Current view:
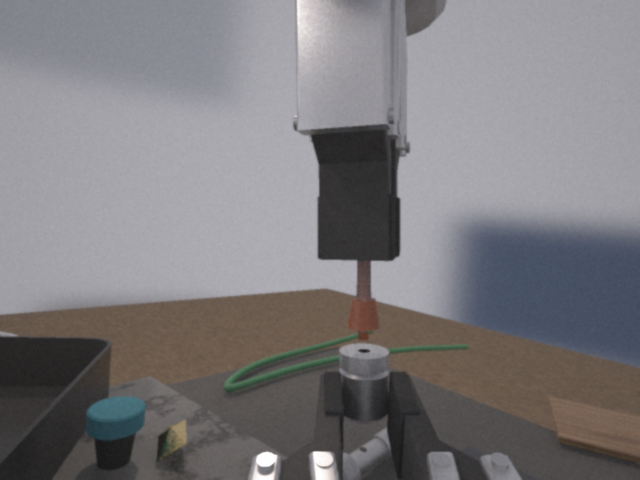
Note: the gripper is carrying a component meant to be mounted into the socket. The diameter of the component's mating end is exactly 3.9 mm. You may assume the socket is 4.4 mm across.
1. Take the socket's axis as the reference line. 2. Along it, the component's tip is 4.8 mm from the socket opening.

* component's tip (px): (363, 339)
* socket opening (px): (364, 350)
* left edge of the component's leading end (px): (358, 338)
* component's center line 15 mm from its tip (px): (363, 298)
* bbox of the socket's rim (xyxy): [358, 348, 370, 352]
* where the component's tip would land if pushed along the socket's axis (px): (363, 352)
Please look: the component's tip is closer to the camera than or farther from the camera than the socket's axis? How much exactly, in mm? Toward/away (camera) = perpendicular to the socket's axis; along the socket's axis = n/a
1.6 mm closer
